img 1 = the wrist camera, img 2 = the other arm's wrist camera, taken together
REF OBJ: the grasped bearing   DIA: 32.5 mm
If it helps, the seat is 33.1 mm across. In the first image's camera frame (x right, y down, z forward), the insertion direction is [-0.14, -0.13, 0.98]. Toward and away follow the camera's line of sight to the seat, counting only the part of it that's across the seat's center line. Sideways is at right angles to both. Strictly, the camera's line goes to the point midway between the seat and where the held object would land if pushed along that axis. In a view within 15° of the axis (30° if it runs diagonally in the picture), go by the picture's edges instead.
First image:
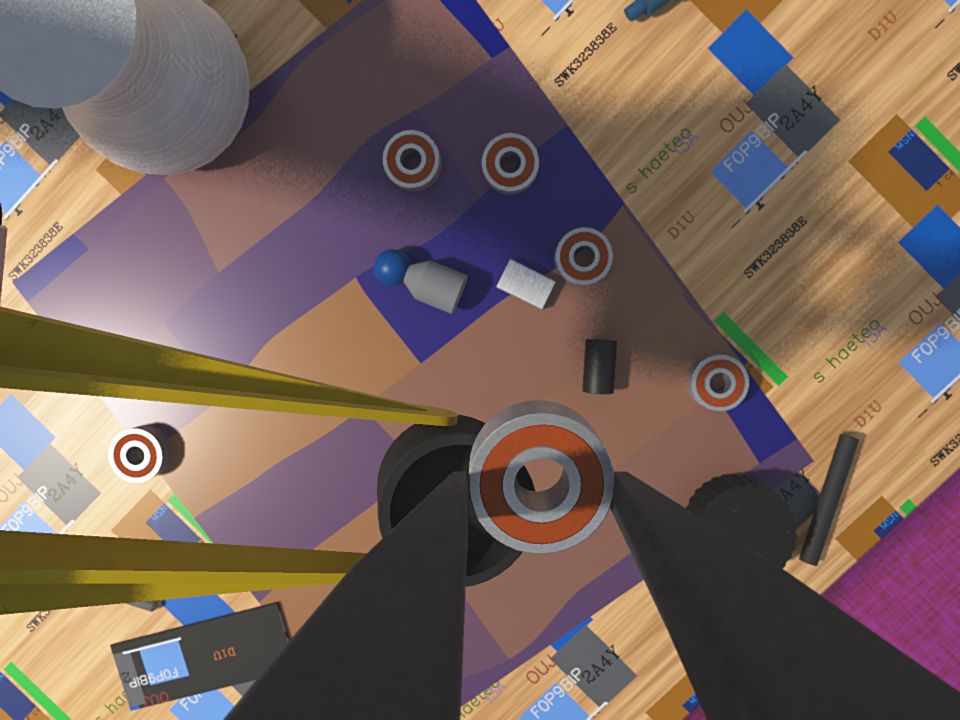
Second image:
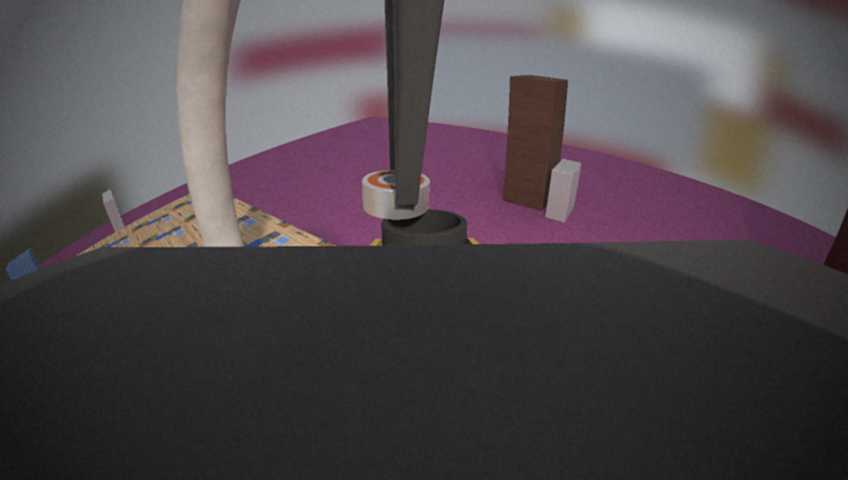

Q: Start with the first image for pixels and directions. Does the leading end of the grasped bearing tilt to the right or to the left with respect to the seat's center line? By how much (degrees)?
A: 8 degrees right
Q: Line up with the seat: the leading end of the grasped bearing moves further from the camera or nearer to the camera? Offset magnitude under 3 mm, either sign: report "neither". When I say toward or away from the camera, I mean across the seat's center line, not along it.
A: neither
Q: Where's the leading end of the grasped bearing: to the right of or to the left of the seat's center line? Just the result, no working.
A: right
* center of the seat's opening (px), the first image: [458, 511]
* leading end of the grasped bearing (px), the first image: [537, 466]
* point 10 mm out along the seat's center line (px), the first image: [463, 525]
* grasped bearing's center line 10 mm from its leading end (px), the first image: [540, 479]
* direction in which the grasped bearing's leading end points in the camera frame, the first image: [0.00, -0.16, 0.99]
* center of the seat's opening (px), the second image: [424, 220]
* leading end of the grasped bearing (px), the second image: [395, 205]
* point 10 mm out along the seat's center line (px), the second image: [423, 198]
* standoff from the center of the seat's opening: 2.7 mm
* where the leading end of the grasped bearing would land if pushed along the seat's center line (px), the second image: [395, 210]
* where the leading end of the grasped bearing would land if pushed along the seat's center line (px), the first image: [534, 463]
